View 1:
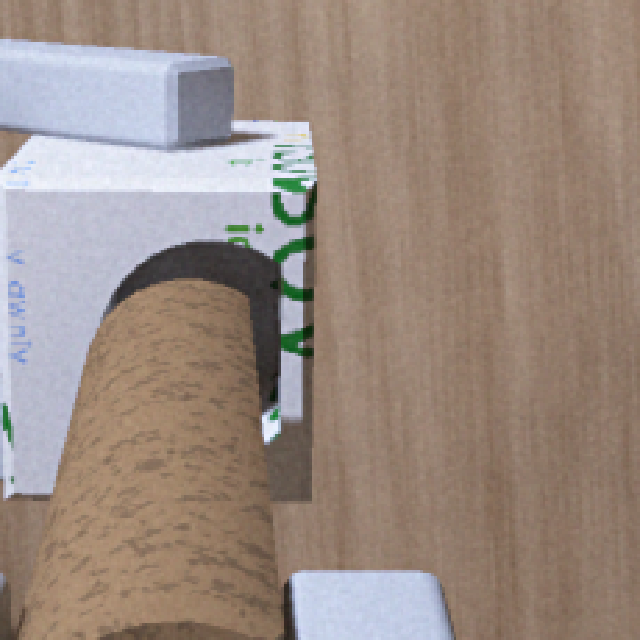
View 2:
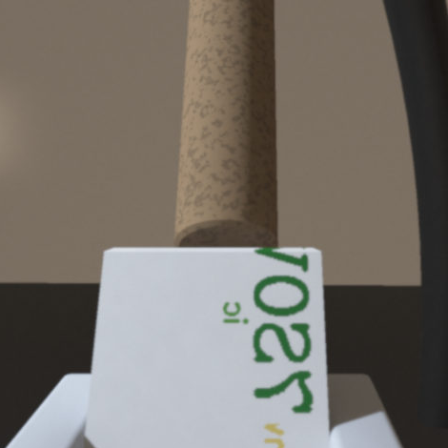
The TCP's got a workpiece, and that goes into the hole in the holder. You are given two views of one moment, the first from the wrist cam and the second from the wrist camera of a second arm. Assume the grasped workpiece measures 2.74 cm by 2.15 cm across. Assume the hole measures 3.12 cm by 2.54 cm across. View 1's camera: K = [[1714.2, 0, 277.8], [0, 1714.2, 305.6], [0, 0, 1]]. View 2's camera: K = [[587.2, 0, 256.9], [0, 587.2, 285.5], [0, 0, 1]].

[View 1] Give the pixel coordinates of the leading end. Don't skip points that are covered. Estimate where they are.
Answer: (188, 378)
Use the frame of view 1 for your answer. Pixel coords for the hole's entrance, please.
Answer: (210, 351)
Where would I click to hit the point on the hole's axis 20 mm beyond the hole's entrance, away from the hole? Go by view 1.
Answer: (205, 393)
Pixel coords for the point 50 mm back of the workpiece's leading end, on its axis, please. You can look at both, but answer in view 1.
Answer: (184, 514)
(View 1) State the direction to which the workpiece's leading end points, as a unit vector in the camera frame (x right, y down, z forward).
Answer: [-0.04, -0.24, 0.97]
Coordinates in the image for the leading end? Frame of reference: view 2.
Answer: (226, 249)
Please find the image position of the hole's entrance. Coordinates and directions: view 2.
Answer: (223, 292)
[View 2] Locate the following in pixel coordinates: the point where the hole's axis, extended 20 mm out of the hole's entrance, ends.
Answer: (224, 224)
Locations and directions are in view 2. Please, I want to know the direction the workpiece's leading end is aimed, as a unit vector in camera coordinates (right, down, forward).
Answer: [0.00, 0.92, -0.40]
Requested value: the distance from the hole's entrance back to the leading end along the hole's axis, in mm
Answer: 11.3 mm
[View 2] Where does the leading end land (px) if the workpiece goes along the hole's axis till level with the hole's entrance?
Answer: (225, 289)
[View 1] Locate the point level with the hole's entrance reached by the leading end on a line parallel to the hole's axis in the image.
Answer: (192, 356)
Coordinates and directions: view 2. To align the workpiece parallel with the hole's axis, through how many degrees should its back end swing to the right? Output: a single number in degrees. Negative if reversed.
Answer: 0
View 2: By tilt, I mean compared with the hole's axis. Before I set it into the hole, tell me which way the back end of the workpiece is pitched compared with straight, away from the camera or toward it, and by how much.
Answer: Away from the camera by 2°
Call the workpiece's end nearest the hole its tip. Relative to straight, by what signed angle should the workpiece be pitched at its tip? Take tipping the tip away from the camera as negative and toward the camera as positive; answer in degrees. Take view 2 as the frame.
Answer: -2°
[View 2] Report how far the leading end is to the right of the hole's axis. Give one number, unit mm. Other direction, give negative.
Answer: 0.5
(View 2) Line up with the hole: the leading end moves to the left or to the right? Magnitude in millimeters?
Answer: Left, 0.5 mm
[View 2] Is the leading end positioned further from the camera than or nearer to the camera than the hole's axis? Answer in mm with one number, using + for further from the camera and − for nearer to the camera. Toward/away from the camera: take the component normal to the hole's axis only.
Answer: -2.5
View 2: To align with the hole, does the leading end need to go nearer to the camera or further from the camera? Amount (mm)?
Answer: Further, 2.5 mm
